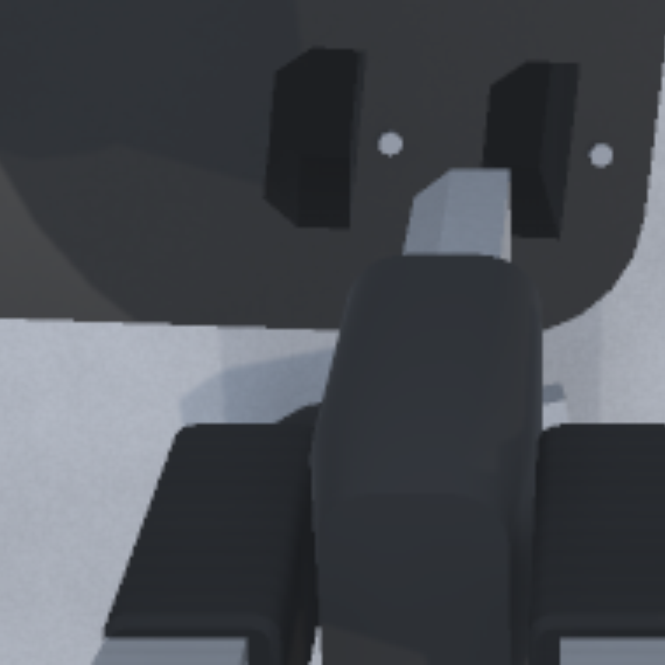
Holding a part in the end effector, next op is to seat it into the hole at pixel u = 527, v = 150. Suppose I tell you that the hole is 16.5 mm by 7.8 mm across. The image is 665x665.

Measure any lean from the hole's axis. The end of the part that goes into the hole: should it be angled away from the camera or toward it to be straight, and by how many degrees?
Away from the camera, 4°
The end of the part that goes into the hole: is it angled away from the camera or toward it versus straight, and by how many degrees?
Toward the camera, 4°
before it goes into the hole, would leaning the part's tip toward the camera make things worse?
yes
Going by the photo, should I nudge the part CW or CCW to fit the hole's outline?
Nudge it 7° CW.
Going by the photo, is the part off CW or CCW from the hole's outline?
It's off 7° CCW.
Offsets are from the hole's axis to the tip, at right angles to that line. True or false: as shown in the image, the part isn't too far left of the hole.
False
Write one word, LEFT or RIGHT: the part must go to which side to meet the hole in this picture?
RIGHT
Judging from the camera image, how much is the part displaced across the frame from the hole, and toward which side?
7.1 mm toward the left
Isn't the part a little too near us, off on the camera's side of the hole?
No
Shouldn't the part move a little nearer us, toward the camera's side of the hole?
Yes
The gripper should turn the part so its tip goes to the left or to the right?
So the tip goes to the left.
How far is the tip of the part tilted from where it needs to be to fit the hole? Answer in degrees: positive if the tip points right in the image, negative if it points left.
+9°
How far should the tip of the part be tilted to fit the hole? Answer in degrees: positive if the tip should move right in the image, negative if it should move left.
-9°
